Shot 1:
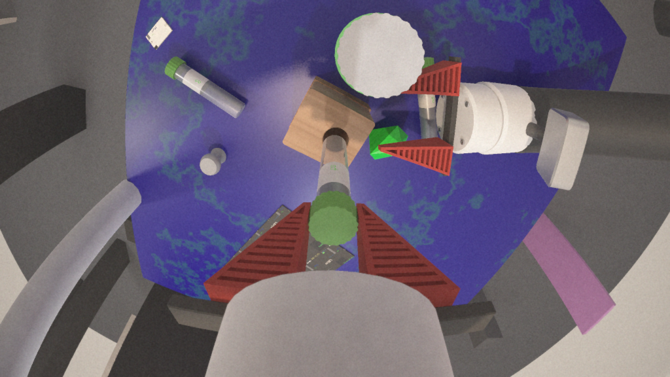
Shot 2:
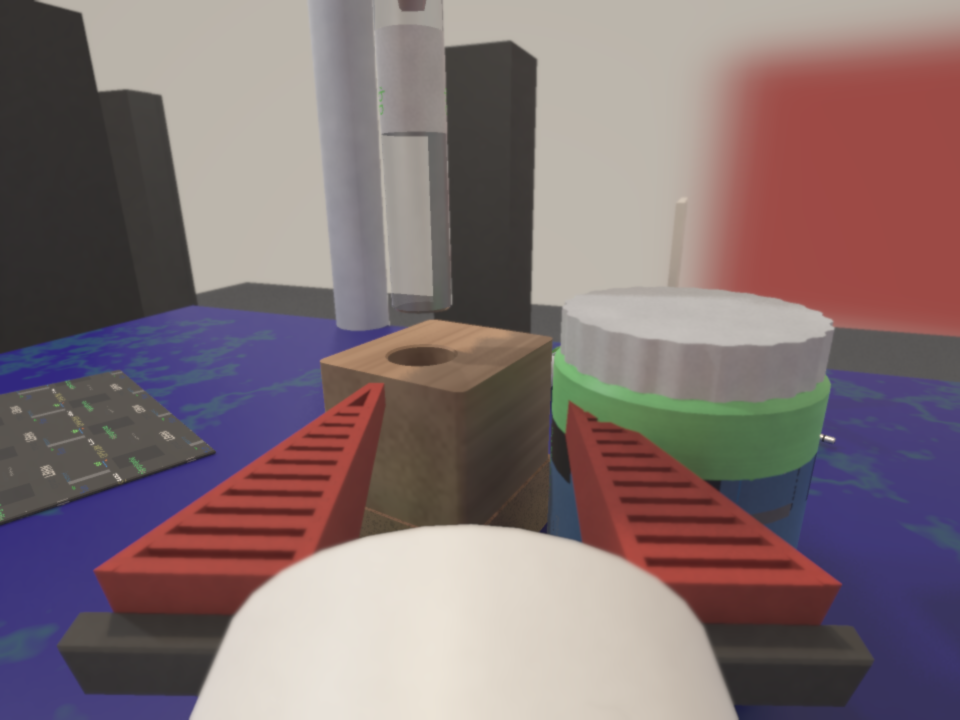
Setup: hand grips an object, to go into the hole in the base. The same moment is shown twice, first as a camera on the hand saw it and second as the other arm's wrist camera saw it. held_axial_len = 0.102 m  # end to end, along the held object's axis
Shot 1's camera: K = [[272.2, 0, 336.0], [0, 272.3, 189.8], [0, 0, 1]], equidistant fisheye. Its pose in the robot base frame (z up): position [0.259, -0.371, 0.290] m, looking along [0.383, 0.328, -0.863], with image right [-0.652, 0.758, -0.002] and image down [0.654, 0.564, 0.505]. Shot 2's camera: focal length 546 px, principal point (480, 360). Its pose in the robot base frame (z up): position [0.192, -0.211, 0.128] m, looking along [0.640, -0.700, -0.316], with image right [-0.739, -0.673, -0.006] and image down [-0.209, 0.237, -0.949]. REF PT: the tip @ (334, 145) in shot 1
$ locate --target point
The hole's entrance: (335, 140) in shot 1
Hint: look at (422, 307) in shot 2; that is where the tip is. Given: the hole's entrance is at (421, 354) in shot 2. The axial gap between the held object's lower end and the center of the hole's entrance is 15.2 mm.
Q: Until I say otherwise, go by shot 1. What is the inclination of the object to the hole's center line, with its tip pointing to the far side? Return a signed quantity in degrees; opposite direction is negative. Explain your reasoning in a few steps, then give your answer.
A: Tip at (334, 145)
50 mm back along its center line: (334, 175)
If it were straight, that would be at (333, 174)
The difference has a component of 0.5 px to the far side
At about 1.43 px/mm, that's 0.5 / 1.43 = 0.3 mm
Its rear end leans asin(0.3 / 50) = 0° that way
Answer: 0
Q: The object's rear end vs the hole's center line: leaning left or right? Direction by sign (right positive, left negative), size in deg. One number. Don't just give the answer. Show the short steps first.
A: Tip at (334, 145)
50 mm back along its center line: (334, 175)
If it were straight, that would be at (333, 174)
The difference has a component of 0.1 px right
At about 1.61 px/mm, that's 0.1 / 1.61 = 0.1 mm
Its rear end leans asin(0.1 / 50) = 0° that way
Answer: 0
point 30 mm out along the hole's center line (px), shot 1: (335, 153)
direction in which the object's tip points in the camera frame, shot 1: [0.00, -0.51, 0.86]
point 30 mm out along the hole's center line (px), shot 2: (417, 260)
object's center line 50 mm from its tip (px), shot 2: (414, 135)
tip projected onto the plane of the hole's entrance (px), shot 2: (424, 353)
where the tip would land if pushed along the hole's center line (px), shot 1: (334, 139)
